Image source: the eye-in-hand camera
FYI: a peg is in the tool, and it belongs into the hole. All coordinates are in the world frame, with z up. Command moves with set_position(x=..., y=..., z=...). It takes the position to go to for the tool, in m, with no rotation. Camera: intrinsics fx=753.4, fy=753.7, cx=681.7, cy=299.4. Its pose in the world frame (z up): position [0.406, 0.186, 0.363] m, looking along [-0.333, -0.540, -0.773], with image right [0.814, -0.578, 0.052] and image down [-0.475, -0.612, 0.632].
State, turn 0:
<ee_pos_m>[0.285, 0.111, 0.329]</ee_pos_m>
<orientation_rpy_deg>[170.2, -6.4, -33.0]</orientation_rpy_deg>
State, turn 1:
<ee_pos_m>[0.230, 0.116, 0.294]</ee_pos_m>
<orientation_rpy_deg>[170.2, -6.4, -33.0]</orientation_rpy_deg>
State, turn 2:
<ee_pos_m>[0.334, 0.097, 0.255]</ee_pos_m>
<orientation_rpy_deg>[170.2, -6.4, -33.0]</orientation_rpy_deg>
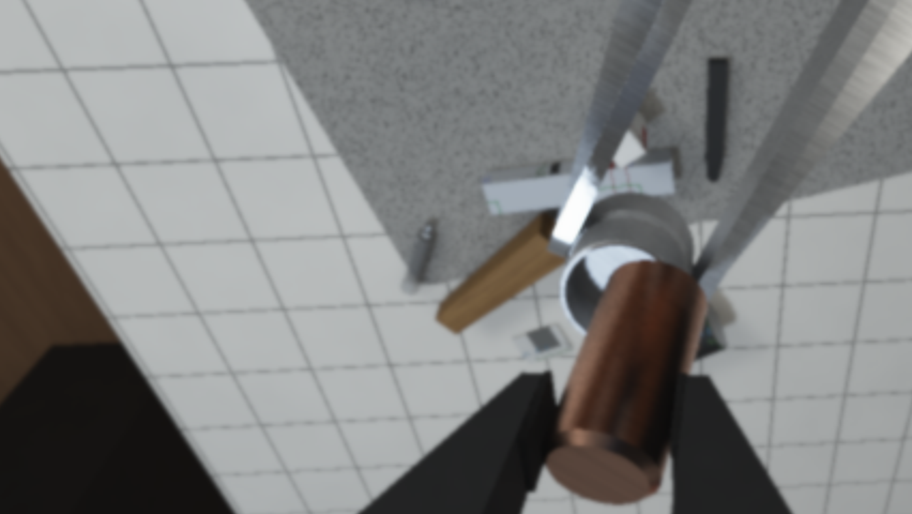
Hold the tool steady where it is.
set_position(x=0.334, y=0.097, z=0.255)

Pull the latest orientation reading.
[170.2, -6.4, -33.0]

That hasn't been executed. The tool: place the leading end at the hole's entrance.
set_position(x=0.322, y=0.096, z=0.247)

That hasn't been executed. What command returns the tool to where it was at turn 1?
set_position(x=0.230, y=0.116, z=0.294)
